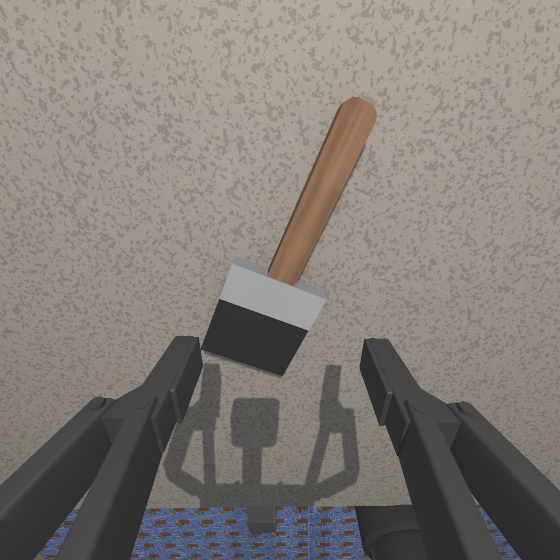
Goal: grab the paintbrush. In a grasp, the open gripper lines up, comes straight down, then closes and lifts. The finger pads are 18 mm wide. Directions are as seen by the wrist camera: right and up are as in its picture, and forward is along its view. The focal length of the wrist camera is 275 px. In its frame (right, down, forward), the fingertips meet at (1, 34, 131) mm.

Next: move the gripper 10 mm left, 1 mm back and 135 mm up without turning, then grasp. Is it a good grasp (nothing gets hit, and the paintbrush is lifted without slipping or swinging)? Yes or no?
No

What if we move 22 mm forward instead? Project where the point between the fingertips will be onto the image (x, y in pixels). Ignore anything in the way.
(281, 342)

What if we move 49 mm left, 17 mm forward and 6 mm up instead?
(189, 332)

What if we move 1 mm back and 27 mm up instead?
(281, 296)

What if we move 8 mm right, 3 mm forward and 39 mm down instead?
(297, 431)

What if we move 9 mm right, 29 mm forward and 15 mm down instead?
(296, 364)

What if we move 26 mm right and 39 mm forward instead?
(323, 335)

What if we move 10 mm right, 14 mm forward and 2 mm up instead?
(300, 340)
